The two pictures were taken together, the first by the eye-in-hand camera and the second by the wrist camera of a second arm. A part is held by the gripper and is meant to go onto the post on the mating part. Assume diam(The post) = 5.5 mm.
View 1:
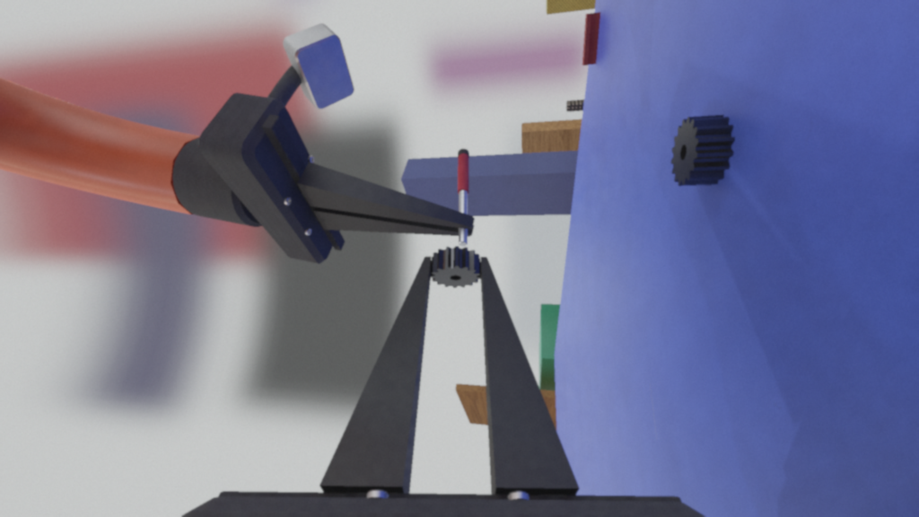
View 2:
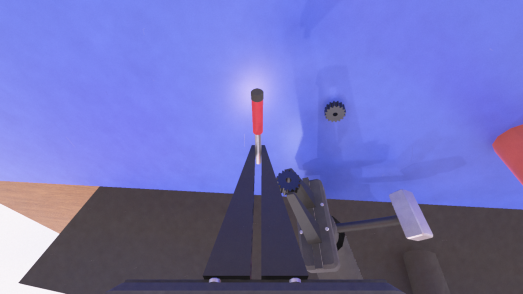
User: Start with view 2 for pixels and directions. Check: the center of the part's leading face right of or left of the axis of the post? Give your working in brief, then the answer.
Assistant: Leading end at (288, 180), post at (258, 162)
Gap along the axis ≈ 26.3 mm
Pushed straight on, it lands at (291, 165)
Its miss has a component of 33.0 px right
Scale that way ≈ 1.09 px/mm
Offset = 33.0 / 1.09 = 30.3 mm
Final answer: Right
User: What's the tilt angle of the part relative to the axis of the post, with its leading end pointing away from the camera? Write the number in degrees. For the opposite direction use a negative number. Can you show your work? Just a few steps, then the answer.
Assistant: Leading end at (288, 180)
10 mm back along its center line: (287, 184)
If it were straight, that would be at (287, 184)
The difference has a component of 0.0 px away from the camera
At about 0.85 px/mm, that's 0.0 / 0.85 = 0.0 mm
Its tail end leans asin(0.0 / 10) = 0° that way
Final answer: 0
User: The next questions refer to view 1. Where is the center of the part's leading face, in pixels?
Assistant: (455, 258)
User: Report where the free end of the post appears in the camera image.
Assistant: (462, 244)
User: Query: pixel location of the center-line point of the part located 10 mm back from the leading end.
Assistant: (455, 275)
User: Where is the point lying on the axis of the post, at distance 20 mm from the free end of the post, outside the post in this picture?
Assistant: (462, 273)
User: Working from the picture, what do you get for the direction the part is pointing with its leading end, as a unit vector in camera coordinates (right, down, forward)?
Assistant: [0.01, -0.88, 0.48]
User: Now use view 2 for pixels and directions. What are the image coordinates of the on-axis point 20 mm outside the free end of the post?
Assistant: (258, 173)
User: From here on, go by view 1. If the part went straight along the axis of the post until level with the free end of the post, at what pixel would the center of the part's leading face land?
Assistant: (456, 216)
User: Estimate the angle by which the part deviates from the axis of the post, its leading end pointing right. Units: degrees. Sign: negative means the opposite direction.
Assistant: 0
